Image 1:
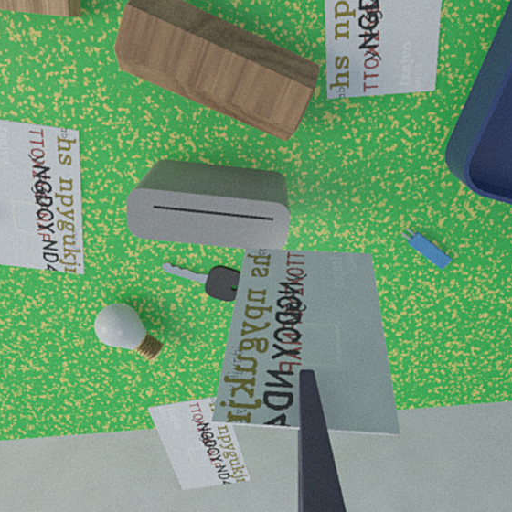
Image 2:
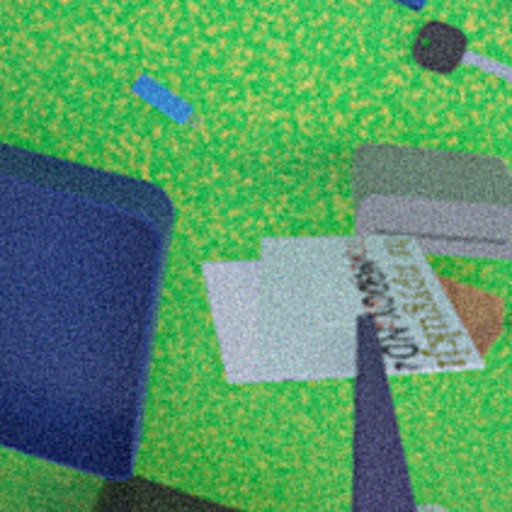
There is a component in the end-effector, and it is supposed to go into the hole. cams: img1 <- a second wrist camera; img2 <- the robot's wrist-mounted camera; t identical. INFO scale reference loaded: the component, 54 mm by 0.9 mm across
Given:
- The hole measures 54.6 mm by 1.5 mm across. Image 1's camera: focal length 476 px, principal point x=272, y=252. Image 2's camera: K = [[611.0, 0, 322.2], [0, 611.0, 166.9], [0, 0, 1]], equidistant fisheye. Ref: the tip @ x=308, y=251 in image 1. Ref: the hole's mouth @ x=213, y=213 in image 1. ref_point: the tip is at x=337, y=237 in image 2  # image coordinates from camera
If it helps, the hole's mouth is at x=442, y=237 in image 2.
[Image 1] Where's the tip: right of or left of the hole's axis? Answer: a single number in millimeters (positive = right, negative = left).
42.6

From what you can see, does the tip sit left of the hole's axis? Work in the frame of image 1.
no

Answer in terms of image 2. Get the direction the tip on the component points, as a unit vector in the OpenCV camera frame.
[-0.07, -0.26, 0.96]

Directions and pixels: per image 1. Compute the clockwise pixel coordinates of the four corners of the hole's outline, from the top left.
x=155, y=205, x=271, y=217, x=271, y=220, x=155, y=208

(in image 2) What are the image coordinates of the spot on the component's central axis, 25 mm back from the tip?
x=345, y=266

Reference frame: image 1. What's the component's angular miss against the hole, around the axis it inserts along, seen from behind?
6 degrees counterclockwise

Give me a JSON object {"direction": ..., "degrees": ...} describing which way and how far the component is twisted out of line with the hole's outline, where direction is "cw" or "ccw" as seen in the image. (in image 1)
{"direction": "ccw", "degrees": 6}

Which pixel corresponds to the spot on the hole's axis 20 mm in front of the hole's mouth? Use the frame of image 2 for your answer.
x=451, y=266

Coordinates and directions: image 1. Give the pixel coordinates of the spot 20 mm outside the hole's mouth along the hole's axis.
x=208, y=230

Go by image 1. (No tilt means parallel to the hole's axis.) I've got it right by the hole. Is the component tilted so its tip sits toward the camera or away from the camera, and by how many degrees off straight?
Tip toward the camera, 11°

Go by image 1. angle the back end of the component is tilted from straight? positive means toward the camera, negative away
-11°

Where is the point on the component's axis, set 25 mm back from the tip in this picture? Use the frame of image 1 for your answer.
x=307, y=289

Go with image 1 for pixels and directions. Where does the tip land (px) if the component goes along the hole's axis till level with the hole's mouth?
x=305, y=235

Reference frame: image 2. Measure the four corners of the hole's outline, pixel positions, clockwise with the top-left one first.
x=377, y=230, x=504, y=240, x=503, y=243, x=376, y=233

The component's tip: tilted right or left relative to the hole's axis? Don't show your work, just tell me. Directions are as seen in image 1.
right

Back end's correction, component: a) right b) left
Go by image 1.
a

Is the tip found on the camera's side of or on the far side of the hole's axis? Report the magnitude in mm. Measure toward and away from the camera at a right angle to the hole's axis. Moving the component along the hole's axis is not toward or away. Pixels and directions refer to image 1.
8.2 mm to the far side

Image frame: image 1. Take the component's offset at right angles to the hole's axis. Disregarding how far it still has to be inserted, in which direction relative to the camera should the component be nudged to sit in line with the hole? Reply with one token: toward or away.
toward

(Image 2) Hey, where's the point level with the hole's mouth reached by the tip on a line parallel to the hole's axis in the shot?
x=336, y=213
